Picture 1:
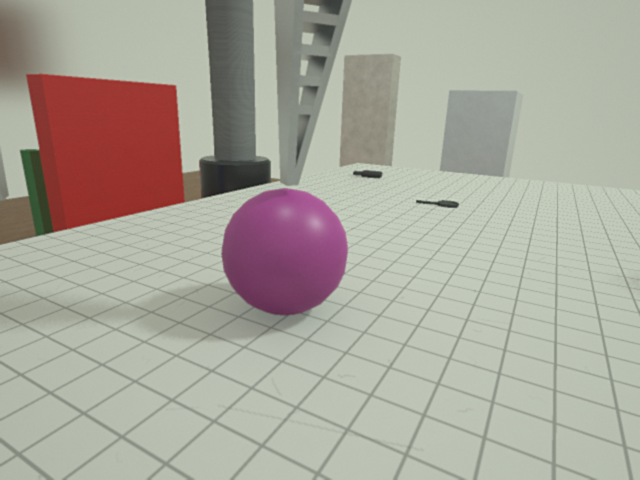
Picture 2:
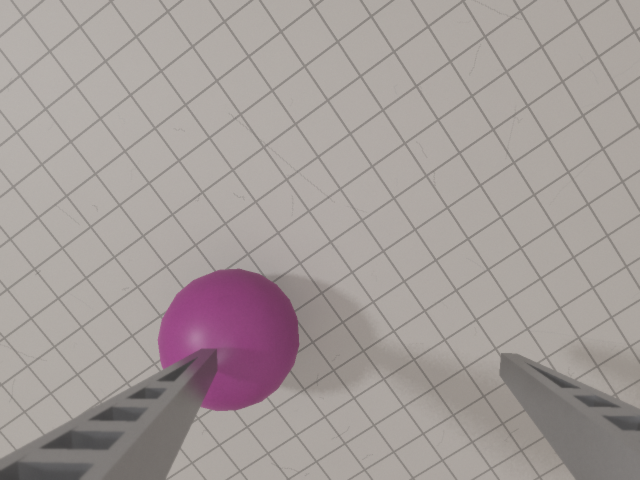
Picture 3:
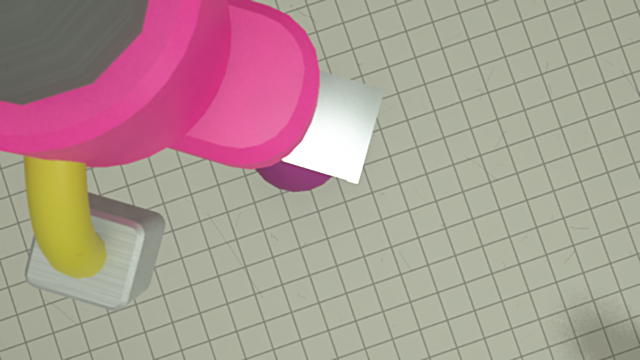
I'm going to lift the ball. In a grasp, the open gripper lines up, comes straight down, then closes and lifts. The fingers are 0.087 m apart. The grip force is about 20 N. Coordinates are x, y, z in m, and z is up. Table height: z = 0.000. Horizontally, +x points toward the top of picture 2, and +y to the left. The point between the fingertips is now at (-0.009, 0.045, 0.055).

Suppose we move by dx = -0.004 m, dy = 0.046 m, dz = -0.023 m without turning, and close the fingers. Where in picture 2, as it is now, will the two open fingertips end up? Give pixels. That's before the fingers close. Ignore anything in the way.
(110, 342) and (345, 346)

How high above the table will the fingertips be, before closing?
0.032 m

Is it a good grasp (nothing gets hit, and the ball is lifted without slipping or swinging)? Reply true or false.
true

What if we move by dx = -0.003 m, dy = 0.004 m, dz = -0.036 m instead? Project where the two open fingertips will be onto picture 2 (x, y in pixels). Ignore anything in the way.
(231, 326) and (449, 329)

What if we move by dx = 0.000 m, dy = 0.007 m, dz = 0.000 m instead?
(193, 359) and (476, 363)

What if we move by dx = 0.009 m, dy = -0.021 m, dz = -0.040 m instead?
(296, 294) and (512, 297)

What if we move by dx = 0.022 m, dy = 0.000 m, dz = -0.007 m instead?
(220, 284) and (495, 288)

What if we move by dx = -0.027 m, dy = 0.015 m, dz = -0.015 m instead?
(188, 412) and (432, 416)

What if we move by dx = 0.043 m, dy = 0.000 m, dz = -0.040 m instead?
(241, 211) and (462, 213)
